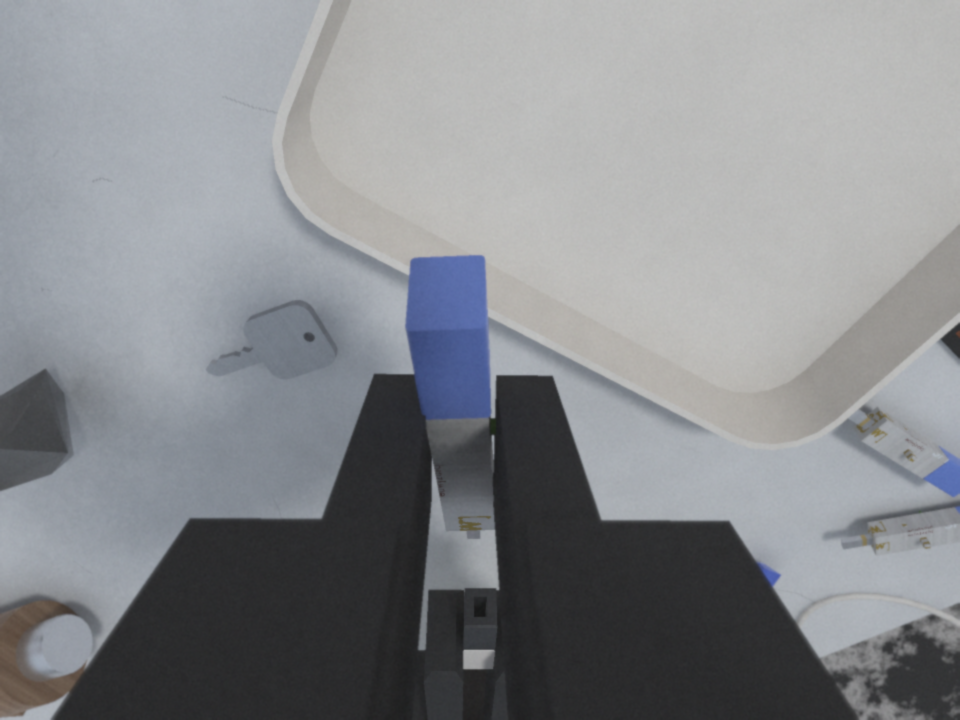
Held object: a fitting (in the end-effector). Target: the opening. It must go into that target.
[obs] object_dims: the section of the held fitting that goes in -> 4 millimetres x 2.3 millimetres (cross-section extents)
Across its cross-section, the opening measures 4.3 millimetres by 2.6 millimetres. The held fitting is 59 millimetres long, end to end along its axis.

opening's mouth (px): (480,606)
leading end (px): (473,528)
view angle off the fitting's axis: 25°
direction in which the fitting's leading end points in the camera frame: [0.04, 0.63, 0.78]
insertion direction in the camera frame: [-0.02, 0.69, 0.72]
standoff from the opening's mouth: 28.1 mm
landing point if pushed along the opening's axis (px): (471,598)
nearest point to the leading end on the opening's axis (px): (484,538)

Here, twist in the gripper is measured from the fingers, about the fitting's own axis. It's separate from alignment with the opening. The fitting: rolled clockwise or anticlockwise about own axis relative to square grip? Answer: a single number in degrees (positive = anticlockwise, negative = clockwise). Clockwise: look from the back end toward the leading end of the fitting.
0

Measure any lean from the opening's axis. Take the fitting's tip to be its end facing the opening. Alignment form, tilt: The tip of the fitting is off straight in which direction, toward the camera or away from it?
The tip is off straight by 5° away from the camera.

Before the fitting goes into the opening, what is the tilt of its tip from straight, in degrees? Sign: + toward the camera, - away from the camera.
-5°

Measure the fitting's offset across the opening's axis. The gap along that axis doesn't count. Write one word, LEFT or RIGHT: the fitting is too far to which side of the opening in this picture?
LEFT

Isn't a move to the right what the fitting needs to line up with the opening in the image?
Yes

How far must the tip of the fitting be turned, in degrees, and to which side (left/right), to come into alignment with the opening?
4 degrees, left

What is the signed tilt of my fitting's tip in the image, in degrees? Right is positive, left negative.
4°

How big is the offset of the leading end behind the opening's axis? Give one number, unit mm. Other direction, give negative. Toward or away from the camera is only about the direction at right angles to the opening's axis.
1.7

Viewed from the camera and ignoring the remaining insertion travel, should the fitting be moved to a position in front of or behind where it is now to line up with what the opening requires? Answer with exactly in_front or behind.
in_front

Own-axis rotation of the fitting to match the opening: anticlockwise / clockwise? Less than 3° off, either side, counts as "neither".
neither
